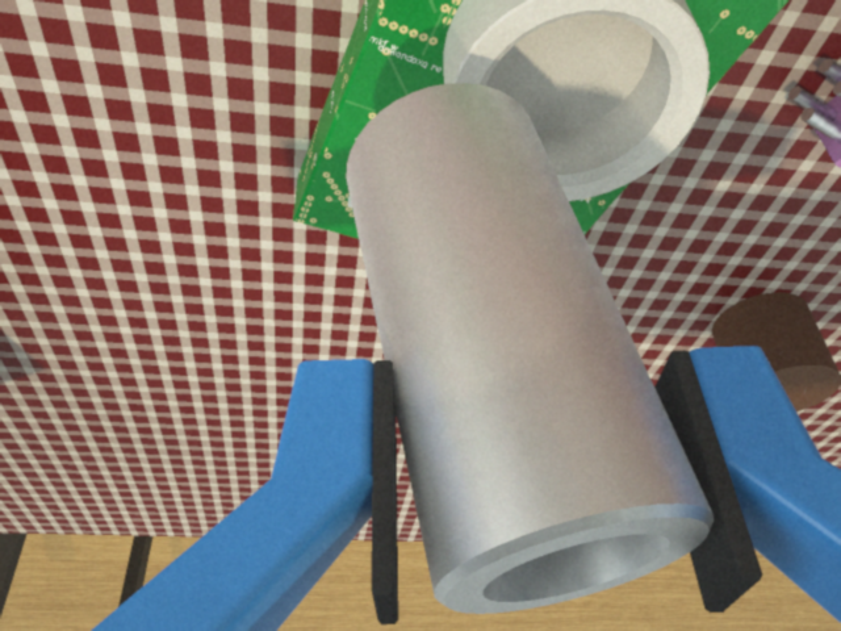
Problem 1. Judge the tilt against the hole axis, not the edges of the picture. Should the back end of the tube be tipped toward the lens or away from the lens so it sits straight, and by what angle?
Toward the lens, 4°
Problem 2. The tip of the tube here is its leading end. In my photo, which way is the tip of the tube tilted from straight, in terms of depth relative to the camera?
Toward the camera
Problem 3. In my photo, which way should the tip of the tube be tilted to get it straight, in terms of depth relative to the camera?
Away from the camera
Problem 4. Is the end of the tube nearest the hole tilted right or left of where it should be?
left
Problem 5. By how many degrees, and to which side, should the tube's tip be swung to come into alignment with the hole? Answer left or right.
9 degrees, right
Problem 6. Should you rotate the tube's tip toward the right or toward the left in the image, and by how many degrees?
Toward the right, 9°
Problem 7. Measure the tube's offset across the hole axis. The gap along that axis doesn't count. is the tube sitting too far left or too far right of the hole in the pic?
too far left
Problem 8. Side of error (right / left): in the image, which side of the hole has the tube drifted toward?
Left
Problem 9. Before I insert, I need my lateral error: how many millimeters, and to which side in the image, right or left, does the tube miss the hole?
24 mm, left
